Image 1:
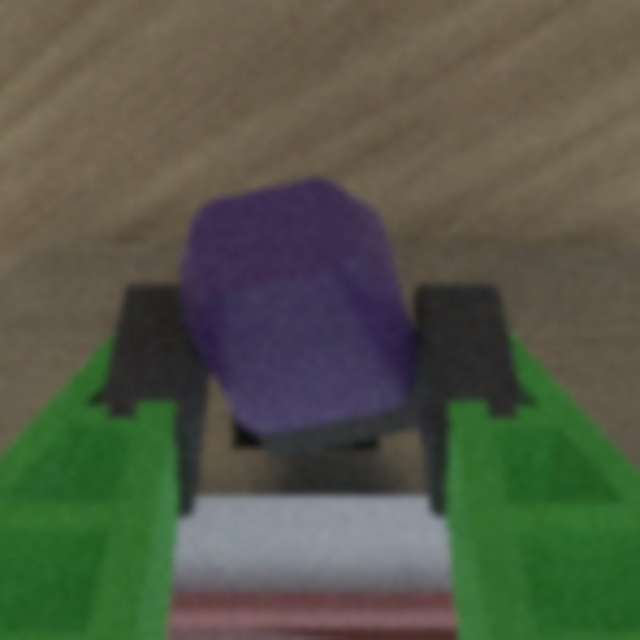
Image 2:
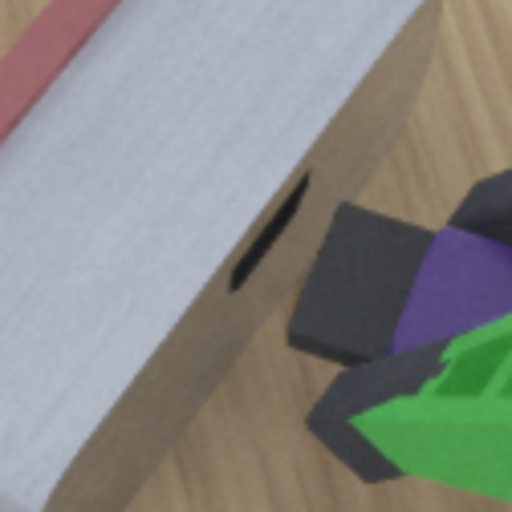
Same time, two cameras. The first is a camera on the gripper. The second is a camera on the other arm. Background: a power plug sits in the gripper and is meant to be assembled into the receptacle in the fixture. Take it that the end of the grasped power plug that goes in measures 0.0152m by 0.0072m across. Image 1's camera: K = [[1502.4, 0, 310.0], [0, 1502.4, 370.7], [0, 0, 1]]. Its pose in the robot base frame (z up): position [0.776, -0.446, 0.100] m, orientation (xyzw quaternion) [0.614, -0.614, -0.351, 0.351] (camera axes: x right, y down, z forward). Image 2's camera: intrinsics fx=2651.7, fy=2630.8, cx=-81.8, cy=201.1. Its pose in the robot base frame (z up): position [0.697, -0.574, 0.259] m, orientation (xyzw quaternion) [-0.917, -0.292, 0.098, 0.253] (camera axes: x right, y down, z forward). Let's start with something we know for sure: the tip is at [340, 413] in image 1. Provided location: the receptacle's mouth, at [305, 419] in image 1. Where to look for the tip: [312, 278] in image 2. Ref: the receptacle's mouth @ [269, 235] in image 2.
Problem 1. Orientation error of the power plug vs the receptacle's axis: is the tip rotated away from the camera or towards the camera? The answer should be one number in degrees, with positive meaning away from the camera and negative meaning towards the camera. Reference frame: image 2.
-3
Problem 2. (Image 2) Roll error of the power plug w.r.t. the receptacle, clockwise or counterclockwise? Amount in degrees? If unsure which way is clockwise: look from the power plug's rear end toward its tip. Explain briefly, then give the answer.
Across its tip, its midline runs from [285, 343] to [339, 215]
Matched to the receptacle, that would run from [285, 338] to [339, 219]
So it's rolled about 7° counterclockwise
Answer: 7° counterclockwise
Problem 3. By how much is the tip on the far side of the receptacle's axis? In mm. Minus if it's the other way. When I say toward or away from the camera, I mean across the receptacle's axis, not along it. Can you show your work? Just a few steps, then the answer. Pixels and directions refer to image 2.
Image 2: tip at [312, 278], receptacle at [269, 235]
Image 1: tip at [340, 413], receptacle at [305, 419]
Let g be the gap along the axis, d the offset away from image 2's camera, and s the offset downward in image 2
s ≈ 1.6 mm
In image 2 it looks 5.9 mm out along the axis: 0.98 g + 0.21 d = 5.9
In image 1 it looks 0.6 mm out along the axis: 0.48 g + 0.77 d + 0.42 s = 0.6
Solving: g = 7.0 mm, d = -4.4 mm
Answer: -4.4
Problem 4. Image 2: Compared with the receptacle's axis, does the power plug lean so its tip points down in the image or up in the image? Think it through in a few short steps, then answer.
Tip at [312, 278]
10 mm back along its center line: [408, 311]
If it were straight, that would be at [399, 328]
The difference has a component of 18.9 px up in the image
At about 10.08 px/mm, that's 18.9 / 10.08 = 1.9 mm
Its rear end leans asin(1.9 / 10) = 11° that way, so its tip points down in the image
Answer: down
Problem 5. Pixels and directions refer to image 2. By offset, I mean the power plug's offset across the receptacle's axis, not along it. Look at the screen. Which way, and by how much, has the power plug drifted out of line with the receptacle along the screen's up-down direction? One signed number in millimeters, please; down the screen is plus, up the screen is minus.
+1.6 mm
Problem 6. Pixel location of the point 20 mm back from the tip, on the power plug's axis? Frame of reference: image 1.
[301, 314]
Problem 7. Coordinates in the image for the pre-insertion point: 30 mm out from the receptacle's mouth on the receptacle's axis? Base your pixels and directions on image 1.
[304, 253]
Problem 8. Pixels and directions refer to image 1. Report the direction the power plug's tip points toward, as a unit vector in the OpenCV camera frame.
[0.19, 0.46, 0.87]
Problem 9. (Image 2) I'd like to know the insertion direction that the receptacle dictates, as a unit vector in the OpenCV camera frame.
[-0.81, -0.49, 0.33]
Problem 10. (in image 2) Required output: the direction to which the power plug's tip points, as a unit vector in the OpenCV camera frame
[-0.90, -0.32, 0.28]
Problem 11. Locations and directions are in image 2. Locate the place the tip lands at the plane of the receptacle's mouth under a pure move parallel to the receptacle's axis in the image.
[253, 244]
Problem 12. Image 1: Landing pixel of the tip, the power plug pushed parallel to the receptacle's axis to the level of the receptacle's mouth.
[339, 446]
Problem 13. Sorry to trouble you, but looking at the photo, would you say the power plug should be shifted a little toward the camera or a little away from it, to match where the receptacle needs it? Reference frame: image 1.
away
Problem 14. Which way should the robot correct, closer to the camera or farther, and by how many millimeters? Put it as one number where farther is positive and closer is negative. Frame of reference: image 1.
+3.1 mm
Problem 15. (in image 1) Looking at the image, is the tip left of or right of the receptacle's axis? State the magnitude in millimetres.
3.6 mm right
